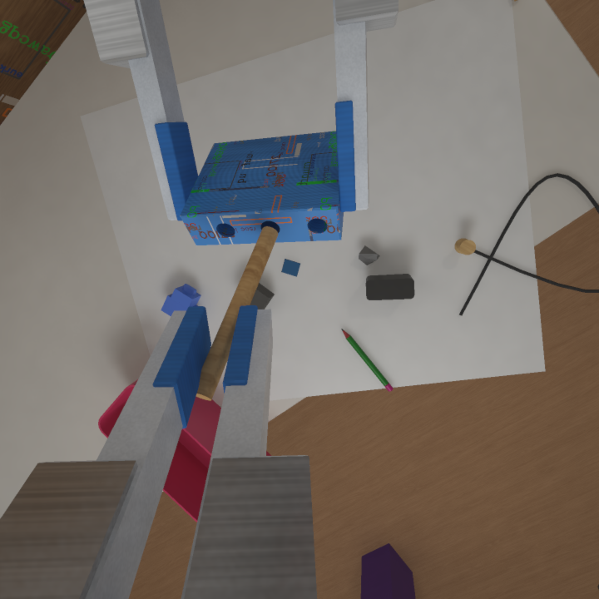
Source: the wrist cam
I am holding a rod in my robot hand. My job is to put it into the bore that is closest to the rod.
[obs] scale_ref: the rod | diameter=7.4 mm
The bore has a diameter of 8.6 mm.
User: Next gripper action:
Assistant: Tilt the rod's back end 7° to the right and 9° toward the viewer, pivoting on its tip. Move the rod 2 mm toward the viewer. Then slide it straight in.
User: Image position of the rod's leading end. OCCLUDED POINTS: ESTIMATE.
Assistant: (270, 232)
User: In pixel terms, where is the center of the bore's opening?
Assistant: (270, 228)
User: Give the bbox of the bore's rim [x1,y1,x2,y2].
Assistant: [260, 220, 279, 235]
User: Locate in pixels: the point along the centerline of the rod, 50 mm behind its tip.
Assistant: (228, 332)
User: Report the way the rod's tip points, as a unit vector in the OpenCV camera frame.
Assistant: [0.28, -0.84, 0.46]
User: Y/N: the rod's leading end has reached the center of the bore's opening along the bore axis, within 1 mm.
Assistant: Yes
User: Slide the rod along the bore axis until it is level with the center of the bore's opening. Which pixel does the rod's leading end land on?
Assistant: (270, 230)
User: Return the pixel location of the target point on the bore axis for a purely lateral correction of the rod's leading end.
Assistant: (269, 229)
